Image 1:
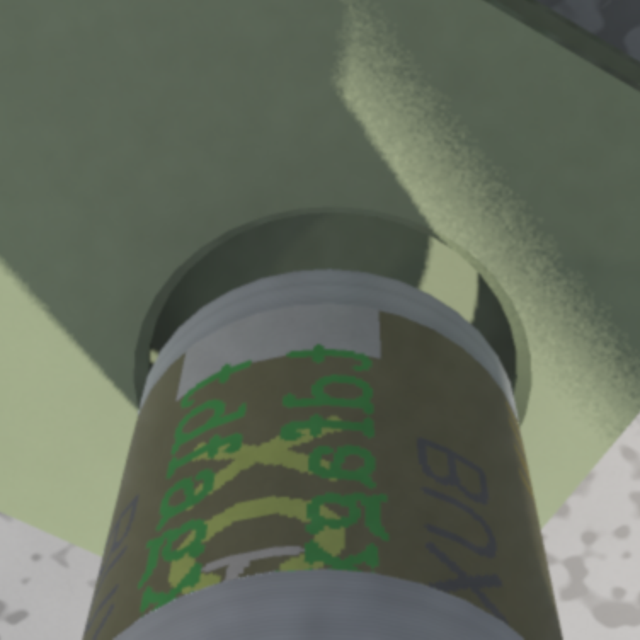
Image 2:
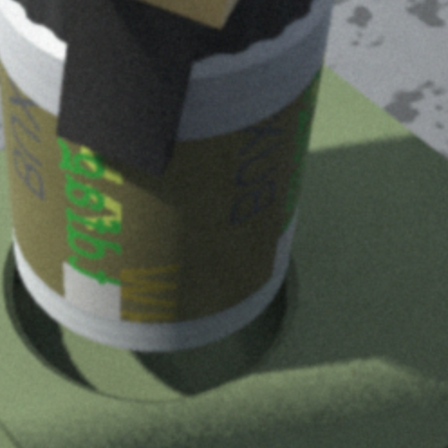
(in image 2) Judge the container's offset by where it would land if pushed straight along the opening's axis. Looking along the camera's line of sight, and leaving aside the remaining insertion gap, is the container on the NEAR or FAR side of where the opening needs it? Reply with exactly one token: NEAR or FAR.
FAR
